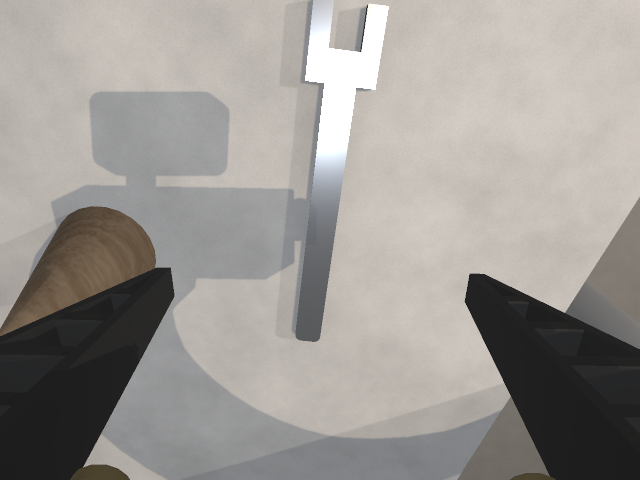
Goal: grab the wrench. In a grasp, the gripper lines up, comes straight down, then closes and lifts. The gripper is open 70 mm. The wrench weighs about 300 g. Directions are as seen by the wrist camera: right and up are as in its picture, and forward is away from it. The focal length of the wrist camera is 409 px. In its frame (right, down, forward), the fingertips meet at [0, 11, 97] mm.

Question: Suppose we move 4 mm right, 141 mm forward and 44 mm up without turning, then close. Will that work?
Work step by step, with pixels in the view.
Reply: Open fingertips: [266, 182] and [387, 184]
Their height above the table: 6 mm
Way in: clear.
The fingers overlap it by 4 mm from their tips.
Width at the pads: 17 mm
Once gripped, the pads press on it about 5° from head-on.
Weight: about 300 g
Center of mass: [327, 180], 1 mm horizontally from the middle of where it's gripped
The pads can hold that.
Answer: Yes
